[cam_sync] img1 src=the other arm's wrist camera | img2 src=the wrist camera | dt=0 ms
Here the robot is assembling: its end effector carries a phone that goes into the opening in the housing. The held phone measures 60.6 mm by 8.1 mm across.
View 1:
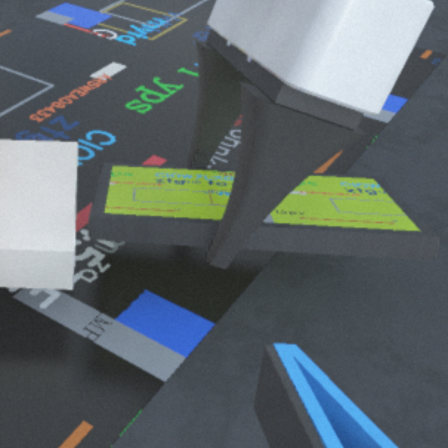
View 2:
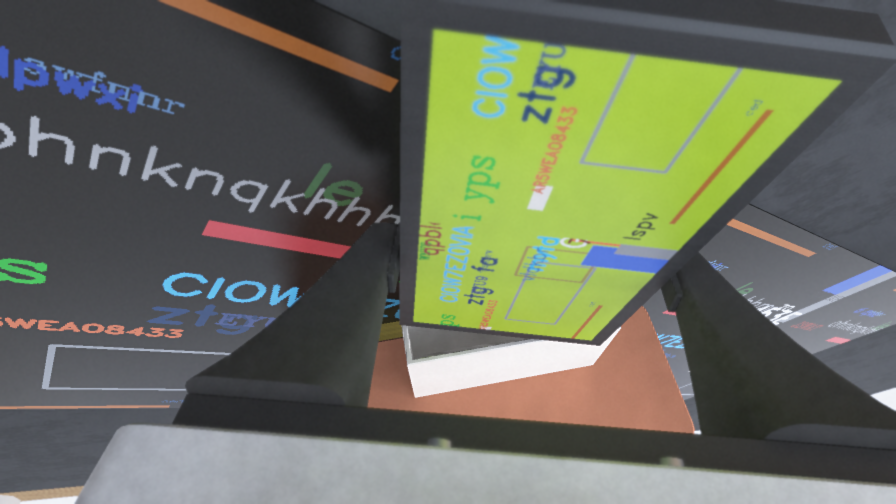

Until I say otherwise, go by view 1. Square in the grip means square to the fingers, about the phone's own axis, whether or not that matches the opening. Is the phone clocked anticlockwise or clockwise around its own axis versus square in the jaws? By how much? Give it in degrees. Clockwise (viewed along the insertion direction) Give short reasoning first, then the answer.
Across its tip, its midline runs from (94, 204) to (95, 189)
Square in the fingers, that would run from (94, 204) to (95, 189)
So it's rolled about 0°
Answer: 0°
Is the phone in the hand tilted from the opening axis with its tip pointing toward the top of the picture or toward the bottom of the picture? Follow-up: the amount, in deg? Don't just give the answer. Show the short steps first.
Tip at (94, 197)
50 mm back along its center line: (235, 204)
If it were straight, that would be at (233, 201)
The difference has a component of 3.2 px toward the bottom of the picture
At about 2.79 px/mm, that's 3.2 / 2.79 = 1.1 mm
Its rear end leans asin(1.1 / 50) = 1° that way, so its tip points toward the top of the picture
Answer: 1° up
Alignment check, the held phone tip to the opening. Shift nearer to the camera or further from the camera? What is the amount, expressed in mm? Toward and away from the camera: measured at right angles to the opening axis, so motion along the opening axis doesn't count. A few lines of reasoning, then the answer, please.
View 1: tip at (94, 197), opening at (75, 209)
View 2: tip at (500, 324), opening at (510, 322)
Let g be the gap along the axis, d the offset away from view 1's camera, and s the offset downward in view 1
s ≈ -4.7 mm
In view 1 it looks 6.7 mm out along the axis: 1.0 g = 6.7
In view 2 it looks -2.8 mm across the axis (right is positive): -0.99 d + 0.14 s = -2.8
Solving: g = 6.7 mm, d = 2.2 mm
Answer: 2.2 mm nearer
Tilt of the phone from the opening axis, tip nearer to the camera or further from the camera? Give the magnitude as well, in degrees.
5° further
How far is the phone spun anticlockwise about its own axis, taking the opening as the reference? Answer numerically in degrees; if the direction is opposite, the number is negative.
-15
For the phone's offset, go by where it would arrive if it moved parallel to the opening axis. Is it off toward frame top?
Yes
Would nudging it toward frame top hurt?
Yes
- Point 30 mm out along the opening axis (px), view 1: (159, 212)
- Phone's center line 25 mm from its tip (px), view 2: (516, 289)
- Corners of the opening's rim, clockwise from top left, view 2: (406, 321), (601, 287), (614, 323), (412, 359)
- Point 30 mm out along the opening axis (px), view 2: (521, 279)
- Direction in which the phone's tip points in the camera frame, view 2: [-0.08, 0.49, 0.87]
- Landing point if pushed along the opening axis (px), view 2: (498, 332)
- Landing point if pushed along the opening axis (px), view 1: (76, 196)
